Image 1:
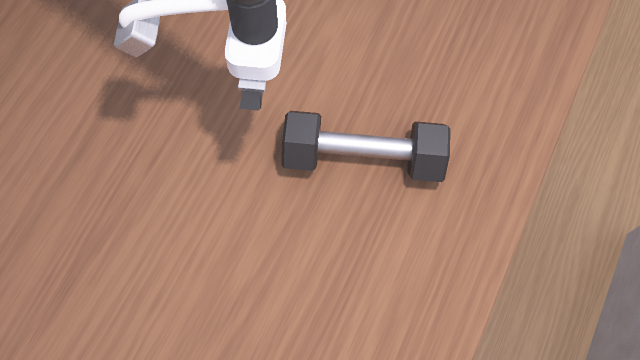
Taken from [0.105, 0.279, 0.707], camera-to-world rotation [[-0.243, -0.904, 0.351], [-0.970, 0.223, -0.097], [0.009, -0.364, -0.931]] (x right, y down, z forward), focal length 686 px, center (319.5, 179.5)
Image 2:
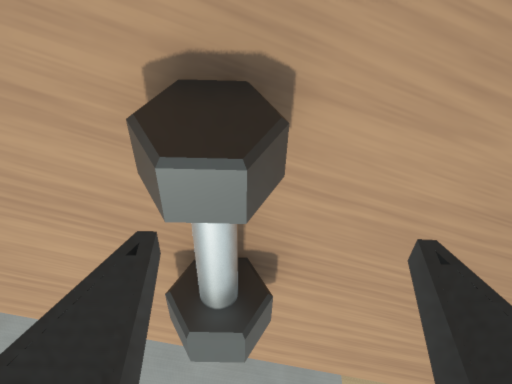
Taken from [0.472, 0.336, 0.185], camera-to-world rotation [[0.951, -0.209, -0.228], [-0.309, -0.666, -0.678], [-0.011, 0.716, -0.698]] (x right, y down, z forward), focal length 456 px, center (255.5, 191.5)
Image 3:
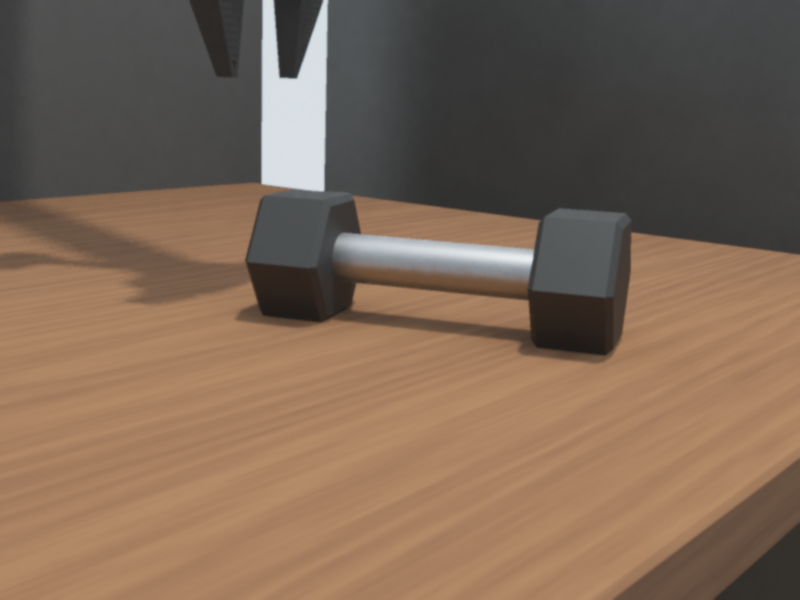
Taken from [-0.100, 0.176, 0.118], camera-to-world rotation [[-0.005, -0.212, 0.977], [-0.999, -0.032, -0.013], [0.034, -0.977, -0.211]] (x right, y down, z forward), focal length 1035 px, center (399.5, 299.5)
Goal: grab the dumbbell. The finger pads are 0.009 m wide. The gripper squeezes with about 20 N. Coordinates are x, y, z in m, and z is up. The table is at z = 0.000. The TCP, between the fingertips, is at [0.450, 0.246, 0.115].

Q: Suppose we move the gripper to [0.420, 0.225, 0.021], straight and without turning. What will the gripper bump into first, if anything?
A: The dumbbell

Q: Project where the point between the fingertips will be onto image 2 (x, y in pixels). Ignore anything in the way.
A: [225, 118]

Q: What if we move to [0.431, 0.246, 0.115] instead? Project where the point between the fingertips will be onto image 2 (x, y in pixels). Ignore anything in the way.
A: [217, 259]

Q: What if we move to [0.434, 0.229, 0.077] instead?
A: [251, 195]
